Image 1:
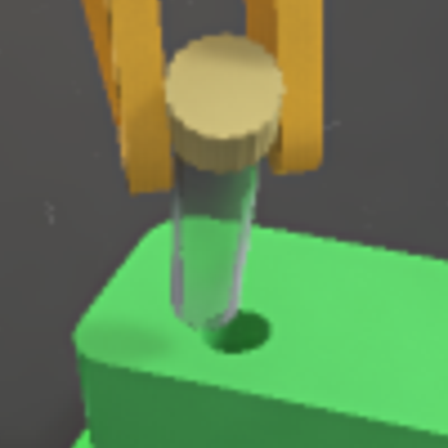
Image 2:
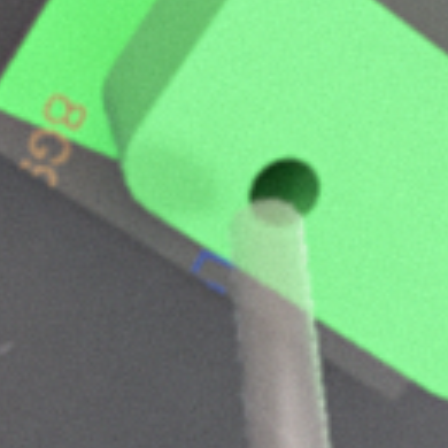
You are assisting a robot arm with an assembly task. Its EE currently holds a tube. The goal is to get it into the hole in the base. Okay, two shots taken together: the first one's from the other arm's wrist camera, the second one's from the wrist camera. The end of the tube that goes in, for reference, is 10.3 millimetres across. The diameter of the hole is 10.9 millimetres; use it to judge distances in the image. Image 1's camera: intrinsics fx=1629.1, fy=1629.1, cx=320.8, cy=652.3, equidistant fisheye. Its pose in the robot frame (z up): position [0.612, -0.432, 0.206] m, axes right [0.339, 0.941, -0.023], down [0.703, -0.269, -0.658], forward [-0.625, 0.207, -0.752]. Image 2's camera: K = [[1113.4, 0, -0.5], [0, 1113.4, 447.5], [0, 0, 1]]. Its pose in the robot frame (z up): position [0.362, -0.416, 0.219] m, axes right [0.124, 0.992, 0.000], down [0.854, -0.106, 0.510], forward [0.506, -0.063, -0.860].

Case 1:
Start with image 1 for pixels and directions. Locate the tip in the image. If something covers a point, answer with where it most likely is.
(205, 299)
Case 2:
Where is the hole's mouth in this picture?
(236, 331)
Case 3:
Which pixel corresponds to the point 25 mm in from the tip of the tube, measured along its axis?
(210, 238)
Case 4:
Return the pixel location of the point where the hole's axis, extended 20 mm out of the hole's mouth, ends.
(228, 223)
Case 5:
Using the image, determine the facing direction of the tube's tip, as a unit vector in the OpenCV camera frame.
[-0.10, 0.12, 0.99]
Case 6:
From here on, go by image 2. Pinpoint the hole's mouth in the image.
(284, 192)
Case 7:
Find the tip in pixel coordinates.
(264, 219)
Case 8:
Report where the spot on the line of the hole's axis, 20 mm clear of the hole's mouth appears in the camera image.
(316, 238)
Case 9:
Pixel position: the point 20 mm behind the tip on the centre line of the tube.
(276, 338)
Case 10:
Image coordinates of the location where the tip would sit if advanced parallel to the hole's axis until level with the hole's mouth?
(253, 202)
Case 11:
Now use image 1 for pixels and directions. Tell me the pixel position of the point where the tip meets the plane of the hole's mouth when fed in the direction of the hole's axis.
(208, 341)
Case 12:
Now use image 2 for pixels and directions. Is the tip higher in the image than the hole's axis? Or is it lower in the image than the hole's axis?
Lower
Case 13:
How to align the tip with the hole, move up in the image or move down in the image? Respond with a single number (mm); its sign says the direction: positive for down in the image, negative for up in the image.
-1.5
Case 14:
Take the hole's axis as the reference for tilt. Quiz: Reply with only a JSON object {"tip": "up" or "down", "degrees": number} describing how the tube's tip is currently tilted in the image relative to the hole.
{"tip": "up", "degrees": 35}
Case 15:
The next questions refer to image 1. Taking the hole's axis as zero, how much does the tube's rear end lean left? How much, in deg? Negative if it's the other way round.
-4
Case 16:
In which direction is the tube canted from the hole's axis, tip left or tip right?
Left
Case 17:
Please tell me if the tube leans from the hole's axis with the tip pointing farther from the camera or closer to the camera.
Farther
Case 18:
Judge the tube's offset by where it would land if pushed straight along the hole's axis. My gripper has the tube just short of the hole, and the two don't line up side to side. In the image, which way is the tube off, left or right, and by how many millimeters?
Left, 4.3 mm
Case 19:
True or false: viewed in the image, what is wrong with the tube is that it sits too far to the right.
False
